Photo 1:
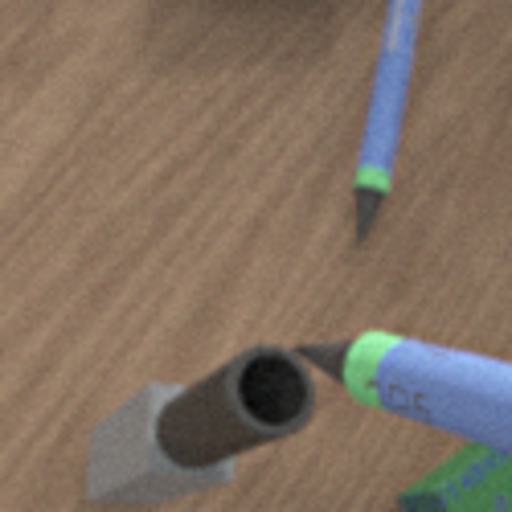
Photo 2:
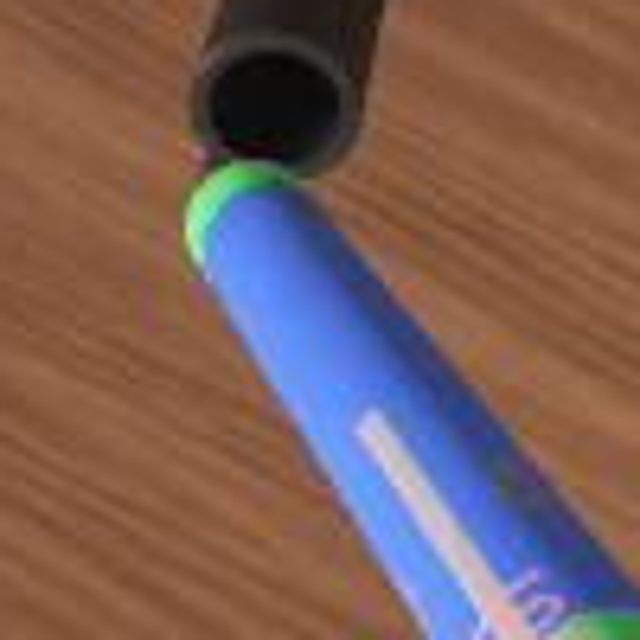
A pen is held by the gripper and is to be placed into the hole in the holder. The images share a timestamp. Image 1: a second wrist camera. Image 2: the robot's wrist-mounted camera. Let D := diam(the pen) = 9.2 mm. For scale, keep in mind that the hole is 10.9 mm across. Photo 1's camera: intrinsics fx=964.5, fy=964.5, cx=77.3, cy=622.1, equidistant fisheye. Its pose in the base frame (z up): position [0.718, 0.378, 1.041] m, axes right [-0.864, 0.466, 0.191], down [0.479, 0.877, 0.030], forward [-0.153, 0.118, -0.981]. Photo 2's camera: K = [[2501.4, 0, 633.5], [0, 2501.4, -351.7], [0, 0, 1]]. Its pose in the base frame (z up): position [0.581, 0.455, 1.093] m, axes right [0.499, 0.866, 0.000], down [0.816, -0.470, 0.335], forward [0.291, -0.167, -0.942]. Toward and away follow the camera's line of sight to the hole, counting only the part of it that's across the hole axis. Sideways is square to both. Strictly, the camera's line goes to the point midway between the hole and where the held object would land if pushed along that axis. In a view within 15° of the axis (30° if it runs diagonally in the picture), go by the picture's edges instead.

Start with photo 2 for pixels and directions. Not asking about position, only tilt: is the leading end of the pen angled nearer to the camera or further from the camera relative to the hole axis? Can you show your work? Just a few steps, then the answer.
Leading end at (207, 162)
50 mm back along its center line: (361, 377)
If it were straight, that would be at (72, 604)
The difference has a component of 235.9 px nearer to the camera
At about 13.82 px/mm, that's 235.9 / 13.82 = 17.1 mm
Its back end leans asin(17.1 / 50) = 20° that way, so its leading end points further from the camera
Final answer: Further
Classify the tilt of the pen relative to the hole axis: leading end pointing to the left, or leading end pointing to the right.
Left
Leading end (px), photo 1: (294, 348)
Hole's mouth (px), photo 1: (272, 389)
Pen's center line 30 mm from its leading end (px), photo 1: (447, 390)
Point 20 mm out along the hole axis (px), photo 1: (332, 359)
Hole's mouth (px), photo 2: (275, 109)
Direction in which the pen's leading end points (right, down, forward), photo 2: [-0.34, -0.07, 0.94]
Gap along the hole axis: 8.1 mm
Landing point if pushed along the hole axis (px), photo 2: (222, 110)
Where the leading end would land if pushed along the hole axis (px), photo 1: (272, 361)
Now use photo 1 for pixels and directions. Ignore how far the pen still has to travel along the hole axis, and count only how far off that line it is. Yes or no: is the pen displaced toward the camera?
No
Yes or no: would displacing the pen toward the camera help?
Yes
